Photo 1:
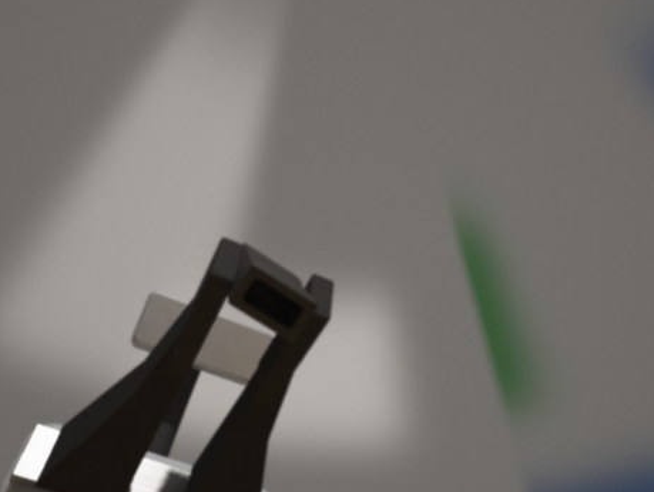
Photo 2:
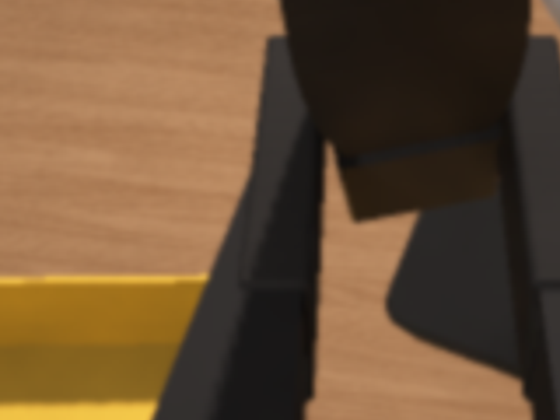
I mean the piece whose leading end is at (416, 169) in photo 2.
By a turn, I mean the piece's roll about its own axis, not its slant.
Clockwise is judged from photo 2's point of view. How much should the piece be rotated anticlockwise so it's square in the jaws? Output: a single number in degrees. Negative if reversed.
-11
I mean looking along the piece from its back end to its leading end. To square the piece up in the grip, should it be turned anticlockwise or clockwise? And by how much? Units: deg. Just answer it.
clockwise, 11°
